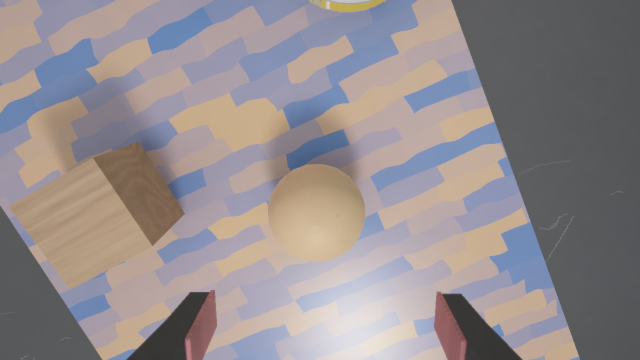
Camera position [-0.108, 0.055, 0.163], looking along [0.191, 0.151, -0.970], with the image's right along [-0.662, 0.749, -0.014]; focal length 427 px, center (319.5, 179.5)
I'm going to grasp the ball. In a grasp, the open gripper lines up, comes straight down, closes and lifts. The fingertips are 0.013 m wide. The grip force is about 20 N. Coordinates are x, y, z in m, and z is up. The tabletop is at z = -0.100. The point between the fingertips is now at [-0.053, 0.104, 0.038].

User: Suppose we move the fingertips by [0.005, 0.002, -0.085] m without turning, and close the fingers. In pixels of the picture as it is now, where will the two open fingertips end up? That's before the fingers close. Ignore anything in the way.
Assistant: [253, 229] and [389, 230]

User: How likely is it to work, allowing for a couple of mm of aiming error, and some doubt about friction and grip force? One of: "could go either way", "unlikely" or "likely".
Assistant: unlikely

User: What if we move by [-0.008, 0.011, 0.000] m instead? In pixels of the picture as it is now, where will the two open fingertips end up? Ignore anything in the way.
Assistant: [259, 310] and [478, 312]

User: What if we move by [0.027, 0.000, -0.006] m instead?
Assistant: [173, 349] and [376, 351]

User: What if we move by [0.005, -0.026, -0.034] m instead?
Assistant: [179, 230] and [358, 231]
